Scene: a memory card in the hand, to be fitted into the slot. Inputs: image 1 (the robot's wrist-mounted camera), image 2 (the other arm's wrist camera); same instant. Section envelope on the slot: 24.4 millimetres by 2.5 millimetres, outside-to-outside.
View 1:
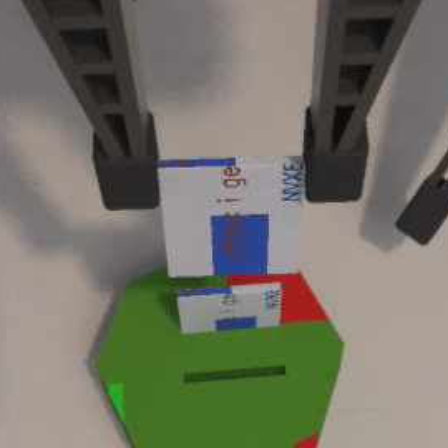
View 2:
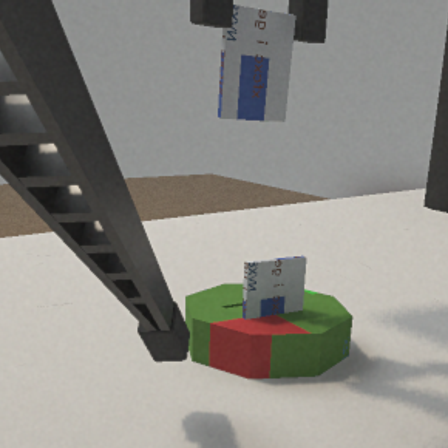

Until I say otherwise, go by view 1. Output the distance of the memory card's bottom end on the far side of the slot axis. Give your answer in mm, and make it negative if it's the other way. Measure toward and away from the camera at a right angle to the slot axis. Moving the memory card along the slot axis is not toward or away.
-4
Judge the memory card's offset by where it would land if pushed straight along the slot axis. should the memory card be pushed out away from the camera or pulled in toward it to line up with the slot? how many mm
pushed out away from the camera, 4 mm
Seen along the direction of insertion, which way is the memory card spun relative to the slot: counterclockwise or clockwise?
It's spun clockwise.
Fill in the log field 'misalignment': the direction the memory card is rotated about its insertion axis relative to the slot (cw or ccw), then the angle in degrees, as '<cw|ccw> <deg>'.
cw 3
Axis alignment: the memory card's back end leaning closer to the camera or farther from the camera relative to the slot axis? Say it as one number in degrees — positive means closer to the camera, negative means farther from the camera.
-6
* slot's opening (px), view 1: [234, 374]
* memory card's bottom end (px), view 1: [233, 270]
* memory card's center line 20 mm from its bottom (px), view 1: [232, 206]
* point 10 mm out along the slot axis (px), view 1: [234, 357]
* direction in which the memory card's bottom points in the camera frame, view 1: [0.01, 0.58, 0.81]
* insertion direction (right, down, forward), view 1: [0.02, 0.49, 0.87]
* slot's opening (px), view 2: [252, 302]
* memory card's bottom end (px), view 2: [252, 120]
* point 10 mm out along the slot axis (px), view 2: [254, 275]
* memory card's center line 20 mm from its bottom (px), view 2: [257, 52]
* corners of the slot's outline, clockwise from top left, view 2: [221, 306], [278, 297], [282, 299], [225, 308]
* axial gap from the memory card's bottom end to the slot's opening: 61 mm
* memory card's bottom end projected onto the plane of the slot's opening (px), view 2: [245, 299]
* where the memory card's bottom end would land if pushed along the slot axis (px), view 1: [237, 390]
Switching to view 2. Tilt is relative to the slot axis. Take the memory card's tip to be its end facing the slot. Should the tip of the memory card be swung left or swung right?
It should be swung right.
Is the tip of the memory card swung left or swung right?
It's swung left.
